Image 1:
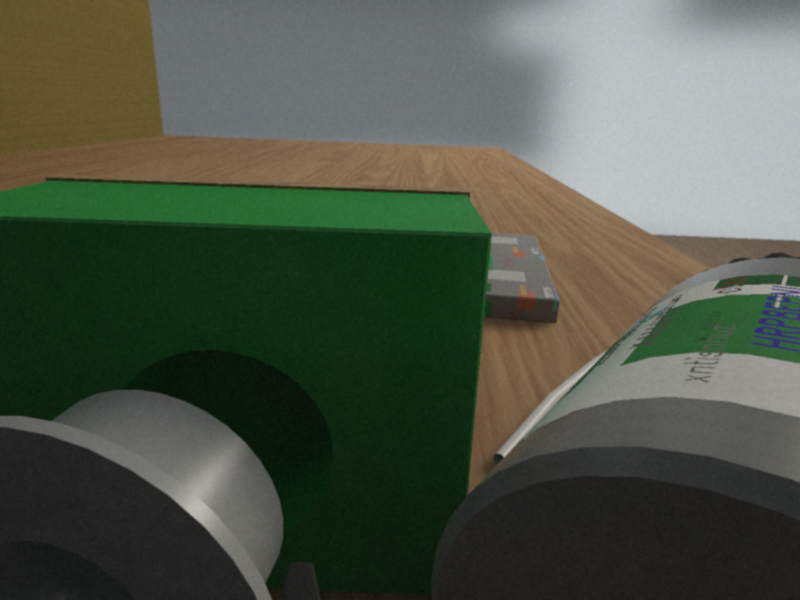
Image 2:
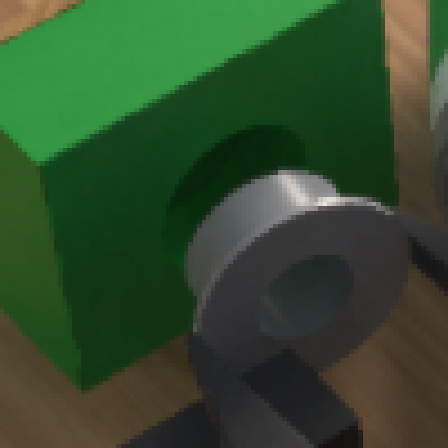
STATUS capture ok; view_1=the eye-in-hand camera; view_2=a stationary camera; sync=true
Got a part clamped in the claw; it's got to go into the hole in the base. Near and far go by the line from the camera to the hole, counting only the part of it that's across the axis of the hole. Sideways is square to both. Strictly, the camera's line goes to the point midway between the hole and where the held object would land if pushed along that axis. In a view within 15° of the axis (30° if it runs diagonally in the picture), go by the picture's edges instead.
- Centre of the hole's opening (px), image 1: (222, 451)
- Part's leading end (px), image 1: (159, 504)
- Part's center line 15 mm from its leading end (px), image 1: (89, 588)
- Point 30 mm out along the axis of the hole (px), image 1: (146, 595)
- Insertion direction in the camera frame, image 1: [0.01, -0.34, 0.94]
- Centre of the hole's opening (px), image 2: (236, 199)
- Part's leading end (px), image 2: (264, 240)
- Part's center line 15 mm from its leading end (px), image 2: (296, 283)
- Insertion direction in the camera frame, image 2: [-0.67, -0.52, 0.53]
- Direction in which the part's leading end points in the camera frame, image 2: [-0.55, -0.58, 0.60]
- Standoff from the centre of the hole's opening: 16 mm
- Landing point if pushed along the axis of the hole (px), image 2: (221, 200)
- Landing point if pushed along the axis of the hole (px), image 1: (199, 439)
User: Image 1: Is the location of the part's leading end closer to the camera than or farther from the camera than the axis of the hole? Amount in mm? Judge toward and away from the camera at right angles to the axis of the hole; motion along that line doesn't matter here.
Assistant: 0 mm
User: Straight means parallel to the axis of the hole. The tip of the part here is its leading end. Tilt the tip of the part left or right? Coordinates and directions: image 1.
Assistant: Left
